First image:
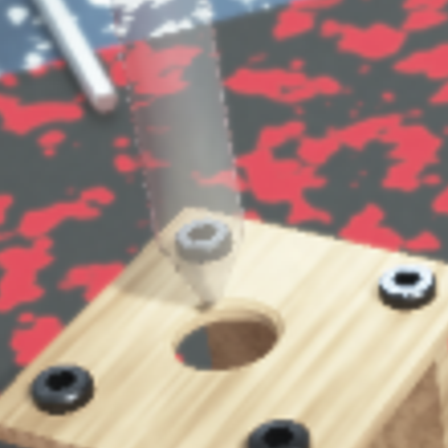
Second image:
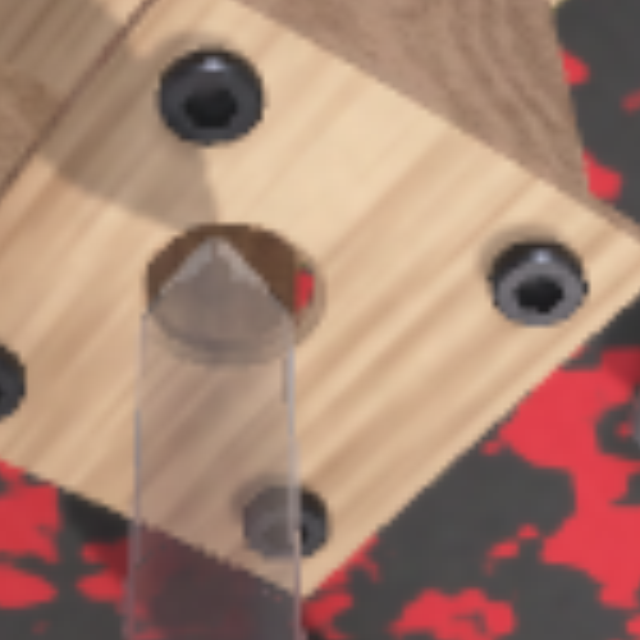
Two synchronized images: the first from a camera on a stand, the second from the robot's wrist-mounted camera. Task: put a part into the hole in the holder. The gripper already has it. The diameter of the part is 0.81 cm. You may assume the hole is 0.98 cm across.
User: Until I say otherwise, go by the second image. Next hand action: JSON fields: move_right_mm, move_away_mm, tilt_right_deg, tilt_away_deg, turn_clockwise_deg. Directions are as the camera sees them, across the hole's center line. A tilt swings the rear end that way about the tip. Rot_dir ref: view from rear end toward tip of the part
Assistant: {"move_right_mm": 0.7, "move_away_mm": 4.1, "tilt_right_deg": 0, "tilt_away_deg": 0, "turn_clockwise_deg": 0}
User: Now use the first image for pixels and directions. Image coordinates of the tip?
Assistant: (211, 299)
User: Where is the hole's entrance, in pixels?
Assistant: (224, 333)
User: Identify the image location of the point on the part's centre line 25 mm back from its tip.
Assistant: (170, 65)
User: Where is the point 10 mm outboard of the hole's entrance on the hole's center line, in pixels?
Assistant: (208, 244)
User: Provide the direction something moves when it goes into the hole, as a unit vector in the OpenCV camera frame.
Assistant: [0.05, 0.79, 0.61]
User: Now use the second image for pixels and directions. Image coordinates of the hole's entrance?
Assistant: (228, 296)
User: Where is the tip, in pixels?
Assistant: (215, 252)
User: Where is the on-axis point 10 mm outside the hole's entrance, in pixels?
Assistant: (229, 409)
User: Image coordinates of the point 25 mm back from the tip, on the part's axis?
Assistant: (215, 565)
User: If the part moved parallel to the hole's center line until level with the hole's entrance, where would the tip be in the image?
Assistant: (215, 241)
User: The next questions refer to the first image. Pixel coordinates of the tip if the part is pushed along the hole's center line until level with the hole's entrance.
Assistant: (213, 308)
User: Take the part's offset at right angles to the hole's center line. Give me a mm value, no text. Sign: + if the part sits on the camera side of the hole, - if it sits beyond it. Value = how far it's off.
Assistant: -4.2
